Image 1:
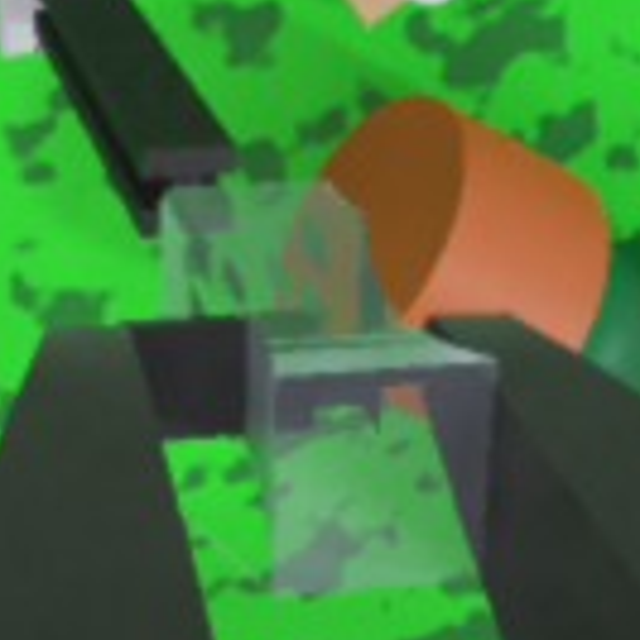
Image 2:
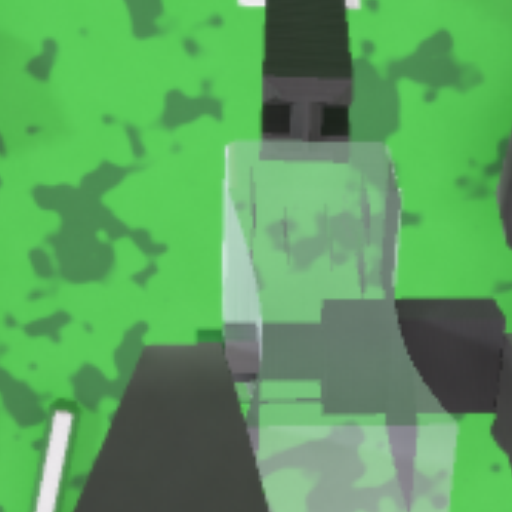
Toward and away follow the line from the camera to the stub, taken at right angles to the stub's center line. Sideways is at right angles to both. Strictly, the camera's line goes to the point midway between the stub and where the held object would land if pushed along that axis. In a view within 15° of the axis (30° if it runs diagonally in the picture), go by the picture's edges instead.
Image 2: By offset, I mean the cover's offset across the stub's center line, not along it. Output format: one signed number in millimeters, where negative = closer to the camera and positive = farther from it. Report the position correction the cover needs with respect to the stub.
-1.4
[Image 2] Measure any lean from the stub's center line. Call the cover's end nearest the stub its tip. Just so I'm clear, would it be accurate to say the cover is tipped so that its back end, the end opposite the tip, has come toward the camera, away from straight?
No
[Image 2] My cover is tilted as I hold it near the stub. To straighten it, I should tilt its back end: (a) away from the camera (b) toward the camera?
b
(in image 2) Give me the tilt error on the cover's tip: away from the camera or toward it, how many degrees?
Toward the camera, 7°
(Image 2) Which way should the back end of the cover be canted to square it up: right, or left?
It should be canted left.
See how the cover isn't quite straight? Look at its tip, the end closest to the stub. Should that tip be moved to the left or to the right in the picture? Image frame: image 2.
Right
